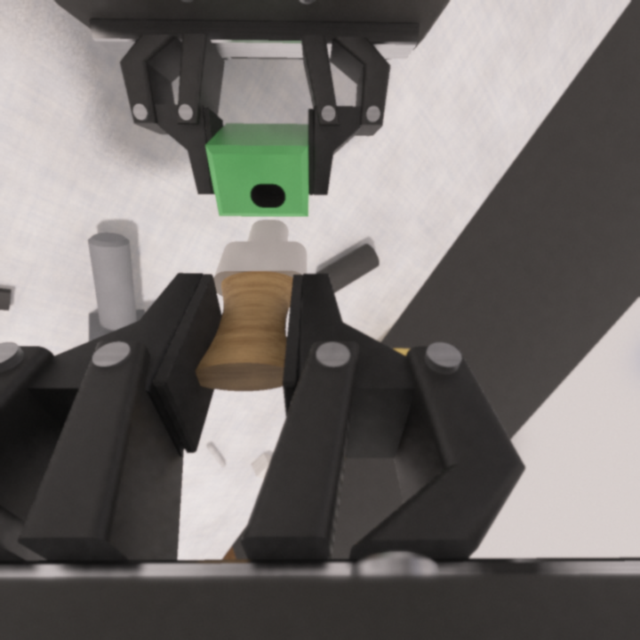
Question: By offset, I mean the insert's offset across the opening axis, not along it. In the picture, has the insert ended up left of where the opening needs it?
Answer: No

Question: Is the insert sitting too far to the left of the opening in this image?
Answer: No
